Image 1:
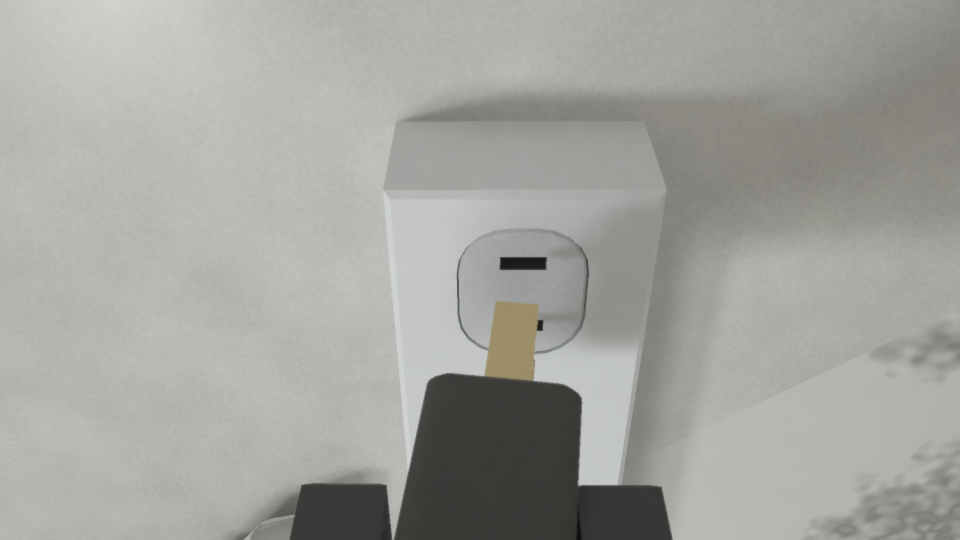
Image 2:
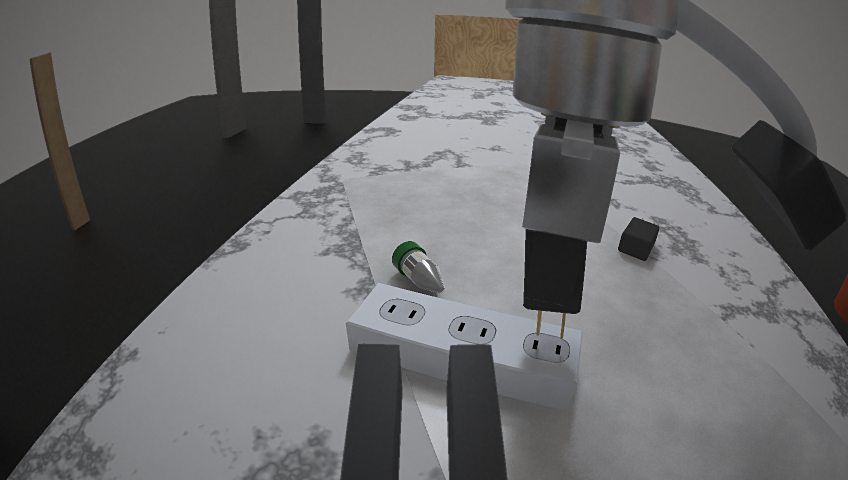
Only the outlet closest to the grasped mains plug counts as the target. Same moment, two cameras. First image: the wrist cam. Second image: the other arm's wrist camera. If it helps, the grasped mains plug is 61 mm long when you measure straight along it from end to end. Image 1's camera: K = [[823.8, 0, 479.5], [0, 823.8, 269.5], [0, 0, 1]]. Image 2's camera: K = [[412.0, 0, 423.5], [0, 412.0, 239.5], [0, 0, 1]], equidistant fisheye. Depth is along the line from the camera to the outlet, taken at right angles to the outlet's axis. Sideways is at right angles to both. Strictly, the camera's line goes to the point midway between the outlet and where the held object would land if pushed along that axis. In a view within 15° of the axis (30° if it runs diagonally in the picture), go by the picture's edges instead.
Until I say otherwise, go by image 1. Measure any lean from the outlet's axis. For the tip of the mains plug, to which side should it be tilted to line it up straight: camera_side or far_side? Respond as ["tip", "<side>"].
["tip", "far_side"]

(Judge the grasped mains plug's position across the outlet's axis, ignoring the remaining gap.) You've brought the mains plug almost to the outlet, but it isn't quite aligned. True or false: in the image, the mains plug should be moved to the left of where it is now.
False

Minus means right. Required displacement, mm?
-1 mm

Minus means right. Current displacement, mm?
1 mm

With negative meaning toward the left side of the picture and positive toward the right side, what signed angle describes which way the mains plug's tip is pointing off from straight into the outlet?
+7°

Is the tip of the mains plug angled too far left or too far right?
Too far right

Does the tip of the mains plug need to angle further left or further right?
Further left
